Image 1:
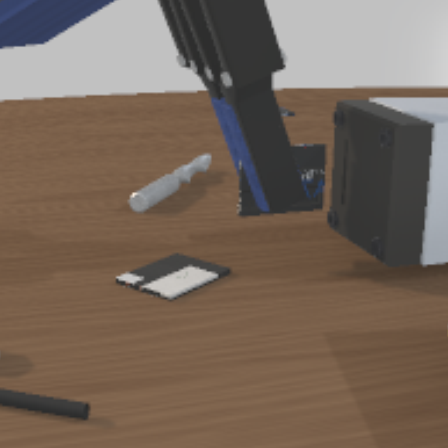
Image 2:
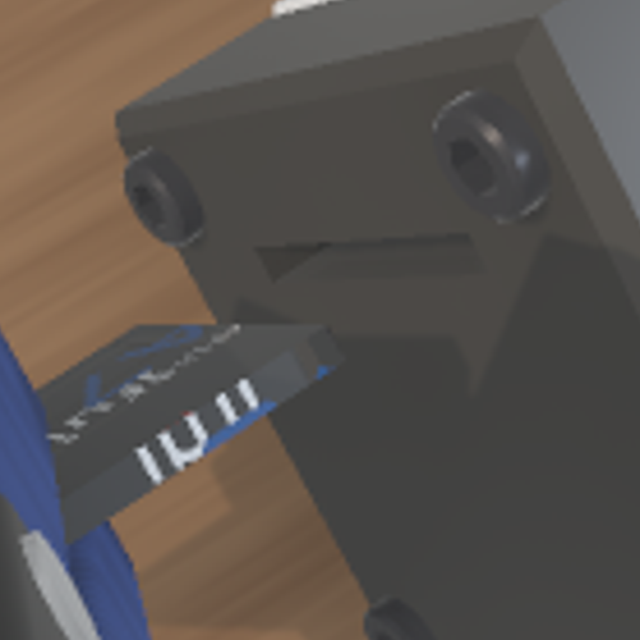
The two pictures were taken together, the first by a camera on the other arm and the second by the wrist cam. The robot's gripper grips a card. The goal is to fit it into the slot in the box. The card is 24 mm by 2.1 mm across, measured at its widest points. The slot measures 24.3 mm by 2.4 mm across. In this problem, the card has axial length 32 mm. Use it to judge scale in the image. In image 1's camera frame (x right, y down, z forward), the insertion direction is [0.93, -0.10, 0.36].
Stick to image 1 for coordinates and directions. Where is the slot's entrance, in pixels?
(344, 172)
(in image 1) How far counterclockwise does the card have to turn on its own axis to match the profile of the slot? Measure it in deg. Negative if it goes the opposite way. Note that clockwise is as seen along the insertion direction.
0
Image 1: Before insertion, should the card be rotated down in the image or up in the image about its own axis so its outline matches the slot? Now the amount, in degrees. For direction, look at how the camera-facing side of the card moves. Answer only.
0°
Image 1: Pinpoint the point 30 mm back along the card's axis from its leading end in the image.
(245, 182)
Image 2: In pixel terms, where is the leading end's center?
(234, 339)
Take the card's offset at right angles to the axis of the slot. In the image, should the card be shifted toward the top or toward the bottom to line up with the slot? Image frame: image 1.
Toward the top
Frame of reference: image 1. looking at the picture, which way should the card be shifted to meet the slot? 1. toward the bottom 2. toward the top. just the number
2
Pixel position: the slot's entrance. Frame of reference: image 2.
(361, 259)
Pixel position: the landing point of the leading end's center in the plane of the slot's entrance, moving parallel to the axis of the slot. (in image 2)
(353, 261)
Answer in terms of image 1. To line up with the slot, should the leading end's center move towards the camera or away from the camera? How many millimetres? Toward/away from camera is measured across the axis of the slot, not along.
towards, 0.2 mm
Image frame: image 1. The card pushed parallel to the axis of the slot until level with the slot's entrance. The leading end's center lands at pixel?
(344, 175)
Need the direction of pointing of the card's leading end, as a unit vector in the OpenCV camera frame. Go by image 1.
[0.93, -0.10, 0.36]
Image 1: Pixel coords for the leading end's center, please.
(323, 176)
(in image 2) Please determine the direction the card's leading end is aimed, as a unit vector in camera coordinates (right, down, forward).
[0.81, -0.54, 0.23]
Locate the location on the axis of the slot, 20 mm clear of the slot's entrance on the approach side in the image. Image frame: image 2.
(71, 450)
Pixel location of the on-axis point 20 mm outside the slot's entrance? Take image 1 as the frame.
(294, 175)
